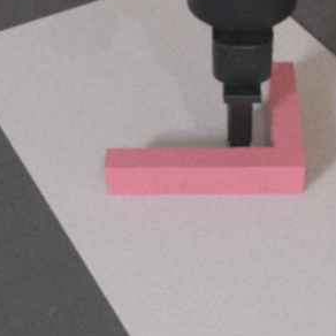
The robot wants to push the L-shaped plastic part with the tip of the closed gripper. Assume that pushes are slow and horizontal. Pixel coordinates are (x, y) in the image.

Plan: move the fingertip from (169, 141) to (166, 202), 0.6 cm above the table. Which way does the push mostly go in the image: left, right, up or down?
down

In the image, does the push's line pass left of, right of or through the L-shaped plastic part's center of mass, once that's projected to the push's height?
Left of it

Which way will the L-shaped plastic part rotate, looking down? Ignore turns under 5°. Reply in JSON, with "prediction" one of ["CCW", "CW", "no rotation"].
{"prediction": "CCW"}
